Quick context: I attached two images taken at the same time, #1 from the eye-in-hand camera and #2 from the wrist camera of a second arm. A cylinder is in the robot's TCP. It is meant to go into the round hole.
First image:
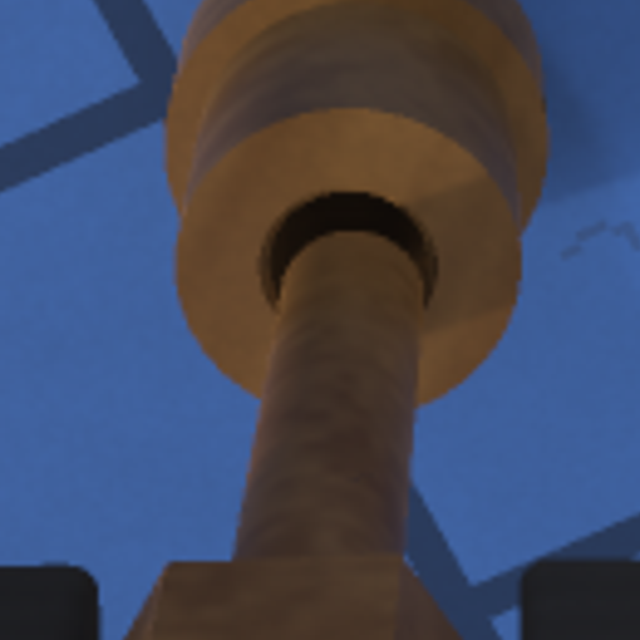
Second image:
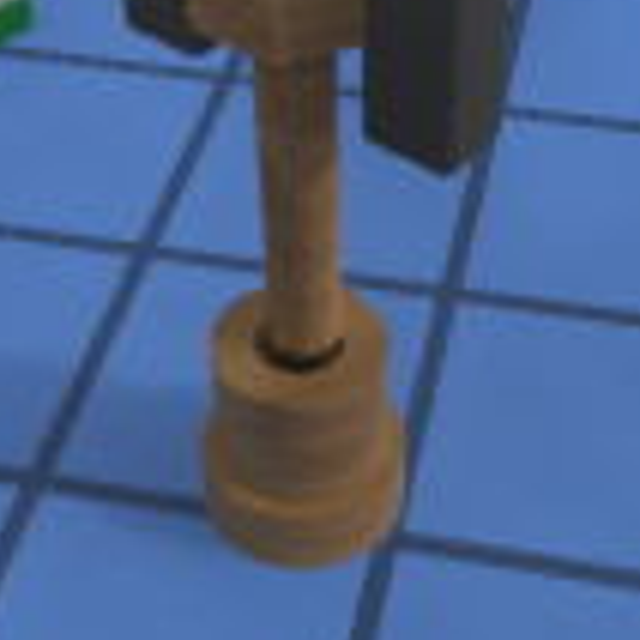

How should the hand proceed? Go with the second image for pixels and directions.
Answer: Tilt the cylinder's rear end 2° further from the camera, pivoting on its tip. Shift the cylinder 0.8 mm to the left and 1.3 mm nearer to the camera. Then push it straight in.
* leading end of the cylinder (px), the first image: (352, 296)
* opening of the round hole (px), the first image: (348, 267)
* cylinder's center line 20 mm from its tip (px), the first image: (328, 481)
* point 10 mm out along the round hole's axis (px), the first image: (342, 357)
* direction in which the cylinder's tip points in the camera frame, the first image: [-0.02, -0.26, 0.96]
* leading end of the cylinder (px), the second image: (305, 328)
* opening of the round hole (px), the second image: (298, 341)
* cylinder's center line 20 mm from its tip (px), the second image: (299, 184)
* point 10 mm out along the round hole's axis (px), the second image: (295, 269)
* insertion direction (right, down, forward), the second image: [0.01, 0.72, 0.70]
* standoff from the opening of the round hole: 0.6 mm
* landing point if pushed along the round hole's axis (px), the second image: (305, 332)
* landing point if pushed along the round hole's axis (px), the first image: (353, 291)
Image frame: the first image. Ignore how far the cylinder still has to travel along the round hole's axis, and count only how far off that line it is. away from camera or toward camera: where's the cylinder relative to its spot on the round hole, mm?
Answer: away from camera, 1.4 mm
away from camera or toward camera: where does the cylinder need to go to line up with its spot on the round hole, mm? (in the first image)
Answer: toward camera, 1.4 mm
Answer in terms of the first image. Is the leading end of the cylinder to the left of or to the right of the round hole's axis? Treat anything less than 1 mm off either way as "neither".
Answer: neither
